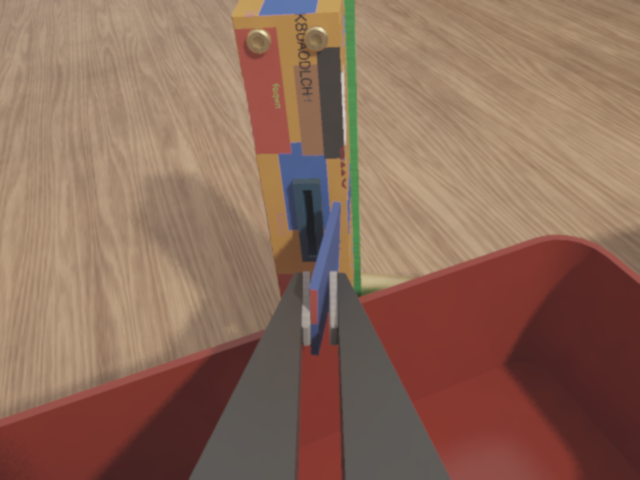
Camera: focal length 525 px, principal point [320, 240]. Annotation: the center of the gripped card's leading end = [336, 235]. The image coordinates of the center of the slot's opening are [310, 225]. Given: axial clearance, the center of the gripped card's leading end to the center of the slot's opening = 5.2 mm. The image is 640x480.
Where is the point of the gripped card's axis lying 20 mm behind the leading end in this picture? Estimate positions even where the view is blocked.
[323, 287]
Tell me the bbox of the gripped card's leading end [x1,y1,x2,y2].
[331, 200, 341, 267]
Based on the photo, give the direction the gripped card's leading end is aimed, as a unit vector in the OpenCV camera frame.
[0.19, -0.65, 0.74]
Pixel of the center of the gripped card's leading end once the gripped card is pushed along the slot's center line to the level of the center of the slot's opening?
[337, 223]
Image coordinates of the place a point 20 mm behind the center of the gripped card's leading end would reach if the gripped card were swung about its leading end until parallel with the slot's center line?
[333, 288]
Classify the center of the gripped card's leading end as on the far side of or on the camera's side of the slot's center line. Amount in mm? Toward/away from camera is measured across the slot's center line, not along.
1.4 mm to the camera's side
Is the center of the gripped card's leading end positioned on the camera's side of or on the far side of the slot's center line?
camera's side
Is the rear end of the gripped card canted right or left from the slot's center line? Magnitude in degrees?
7.1° left
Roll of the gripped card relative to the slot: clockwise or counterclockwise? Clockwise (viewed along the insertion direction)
clockwise
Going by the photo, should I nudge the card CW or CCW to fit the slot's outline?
Nudge it 3.9° CCW.
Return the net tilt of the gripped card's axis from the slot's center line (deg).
7.1
